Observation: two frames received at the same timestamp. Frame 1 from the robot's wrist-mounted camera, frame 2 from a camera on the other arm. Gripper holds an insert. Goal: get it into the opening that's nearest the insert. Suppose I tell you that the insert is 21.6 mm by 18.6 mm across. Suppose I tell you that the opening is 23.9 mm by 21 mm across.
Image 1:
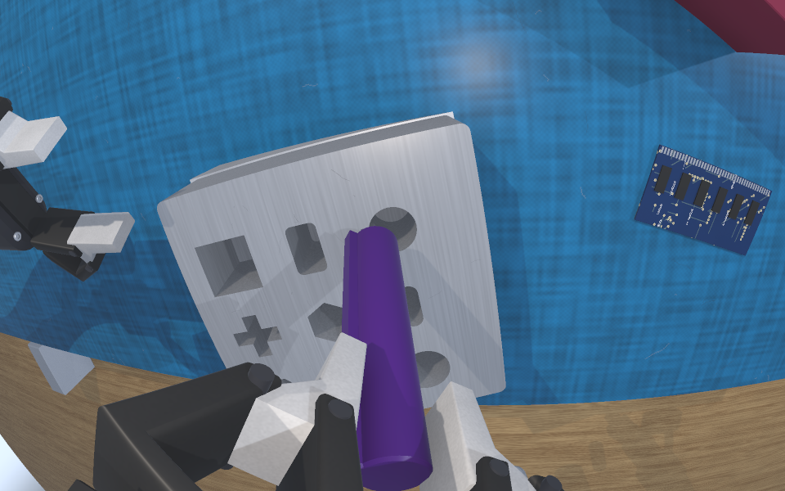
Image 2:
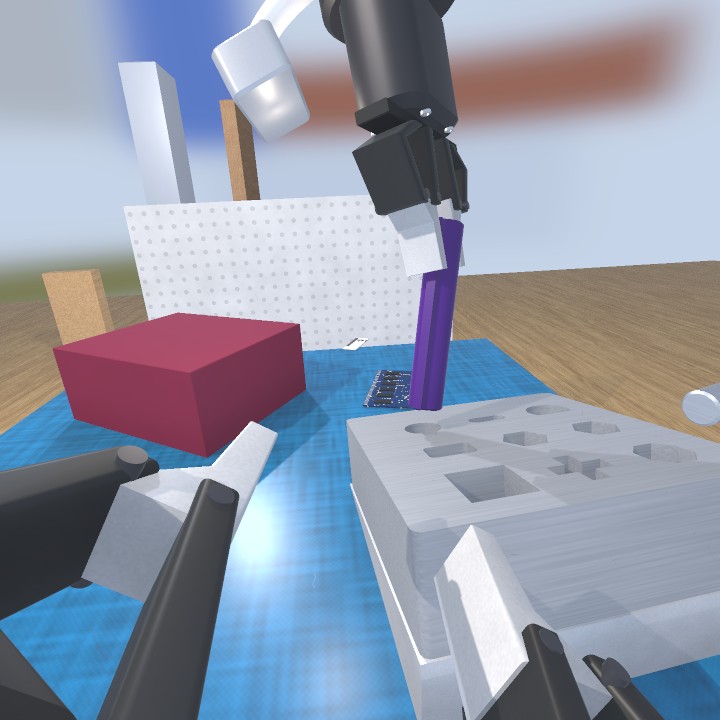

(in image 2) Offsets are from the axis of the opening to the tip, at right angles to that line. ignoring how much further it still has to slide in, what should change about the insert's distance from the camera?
make it farther
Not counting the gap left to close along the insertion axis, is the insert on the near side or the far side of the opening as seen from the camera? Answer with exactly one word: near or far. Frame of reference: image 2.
near
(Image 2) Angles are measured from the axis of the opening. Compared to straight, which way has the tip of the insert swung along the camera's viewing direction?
Toward the camera
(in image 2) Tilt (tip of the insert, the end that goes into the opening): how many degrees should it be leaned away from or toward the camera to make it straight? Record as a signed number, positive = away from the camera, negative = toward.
3.7°
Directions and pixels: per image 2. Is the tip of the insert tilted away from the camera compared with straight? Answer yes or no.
no
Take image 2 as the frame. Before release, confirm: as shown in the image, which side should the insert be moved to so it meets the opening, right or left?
Left
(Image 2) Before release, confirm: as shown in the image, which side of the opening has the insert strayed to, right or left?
Right
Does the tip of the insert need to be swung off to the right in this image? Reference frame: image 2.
Yes.
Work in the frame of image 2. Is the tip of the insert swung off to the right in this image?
No.
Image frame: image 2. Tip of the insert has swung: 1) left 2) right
1
